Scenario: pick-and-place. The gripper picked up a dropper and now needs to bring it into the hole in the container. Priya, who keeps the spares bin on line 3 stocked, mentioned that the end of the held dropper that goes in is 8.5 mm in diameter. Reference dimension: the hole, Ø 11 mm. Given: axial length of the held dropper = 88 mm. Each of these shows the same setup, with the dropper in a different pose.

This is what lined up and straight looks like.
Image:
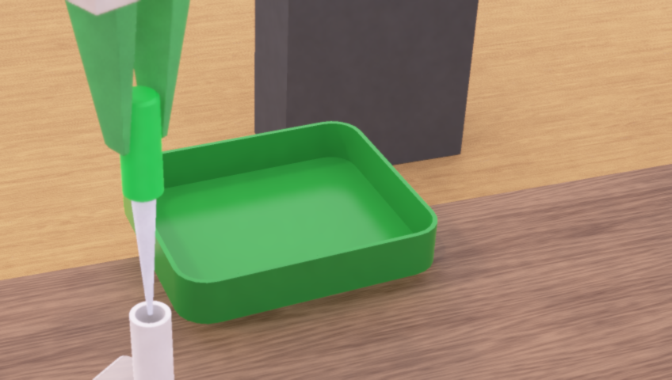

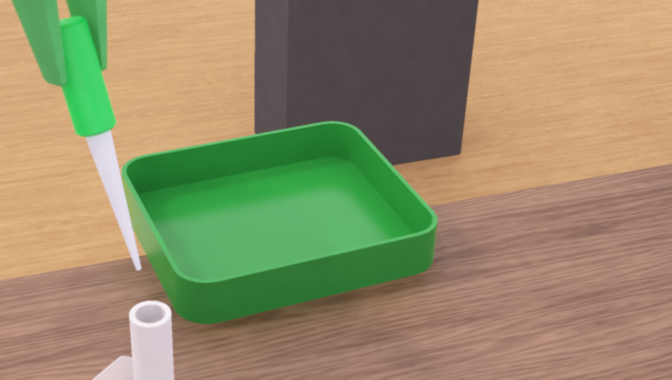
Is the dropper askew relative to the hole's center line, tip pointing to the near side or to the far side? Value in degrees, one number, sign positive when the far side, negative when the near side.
-14

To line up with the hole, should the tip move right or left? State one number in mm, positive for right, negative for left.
3.0
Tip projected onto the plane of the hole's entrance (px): (141, 319)

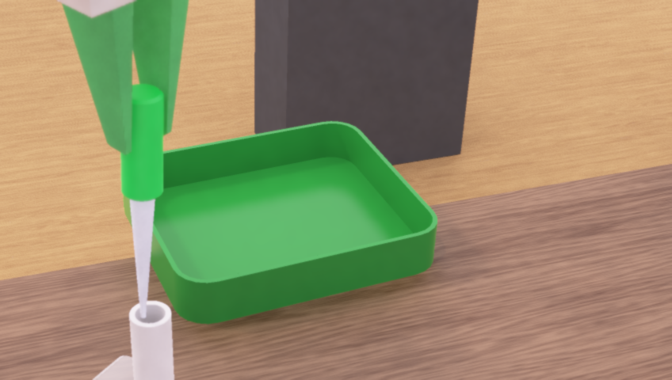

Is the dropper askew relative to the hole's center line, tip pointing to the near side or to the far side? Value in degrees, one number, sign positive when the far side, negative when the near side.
-2

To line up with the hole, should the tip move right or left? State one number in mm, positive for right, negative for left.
2.5
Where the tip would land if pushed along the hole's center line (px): (143, 319)

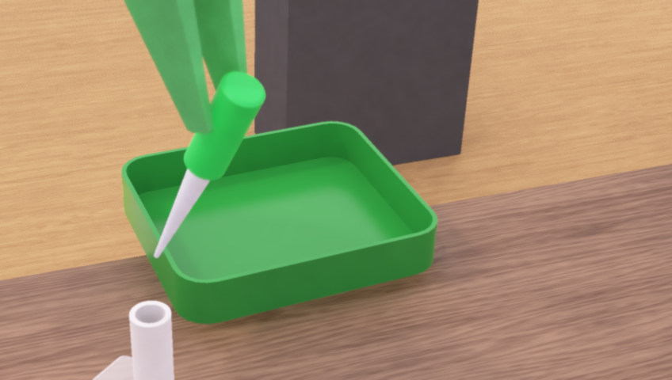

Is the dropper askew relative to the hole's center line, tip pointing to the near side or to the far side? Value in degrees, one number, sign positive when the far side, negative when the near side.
20

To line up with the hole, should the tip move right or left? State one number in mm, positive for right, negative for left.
-3.2
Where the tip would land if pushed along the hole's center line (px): (159, 316)

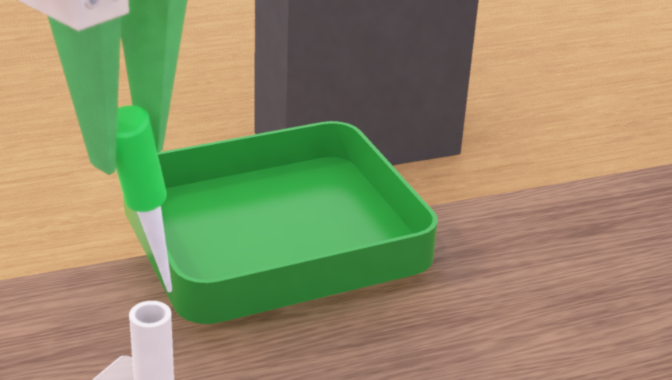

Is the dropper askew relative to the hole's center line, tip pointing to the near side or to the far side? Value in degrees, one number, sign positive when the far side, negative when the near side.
16

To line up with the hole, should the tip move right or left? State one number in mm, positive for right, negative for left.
-7.3
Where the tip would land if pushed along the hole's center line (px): (170, 301)

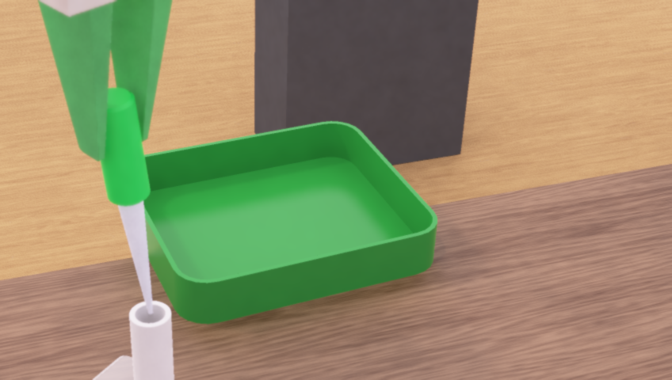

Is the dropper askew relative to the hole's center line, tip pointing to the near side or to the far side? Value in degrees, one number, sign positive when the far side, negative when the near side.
4

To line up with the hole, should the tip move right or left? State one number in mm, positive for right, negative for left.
-0.2
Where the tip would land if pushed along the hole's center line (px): (151, 329)

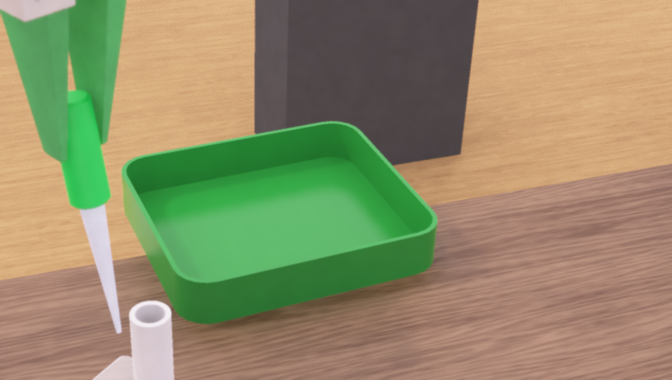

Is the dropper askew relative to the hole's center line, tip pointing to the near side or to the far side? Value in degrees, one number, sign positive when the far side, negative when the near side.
-8

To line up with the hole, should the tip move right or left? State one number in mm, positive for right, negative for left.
11.2
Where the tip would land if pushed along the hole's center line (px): (119, 332)

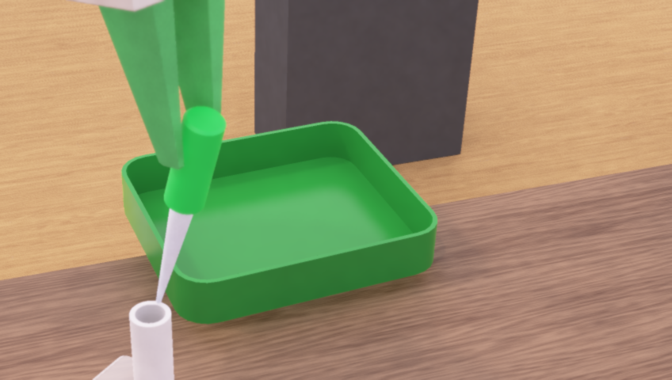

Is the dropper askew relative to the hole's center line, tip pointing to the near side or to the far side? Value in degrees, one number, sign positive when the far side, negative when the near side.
12

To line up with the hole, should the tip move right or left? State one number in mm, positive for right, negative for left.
-3.1
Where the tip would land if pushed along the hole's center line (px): (158, 303)
